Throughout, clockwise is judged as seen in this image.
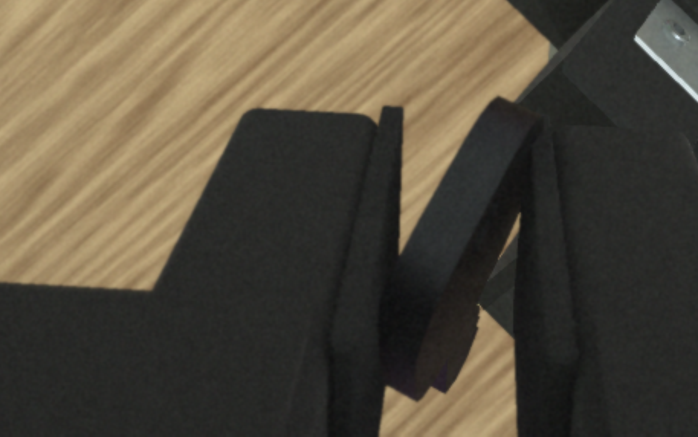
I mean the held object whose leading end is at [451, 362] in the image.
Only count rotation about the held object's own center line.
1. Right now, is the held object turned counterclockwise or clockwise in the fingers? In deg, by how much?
24° clockwise
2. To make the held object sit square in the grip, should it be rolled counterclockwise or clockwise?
Counterclockwise
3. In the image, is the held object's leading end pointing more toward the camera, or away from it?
Away
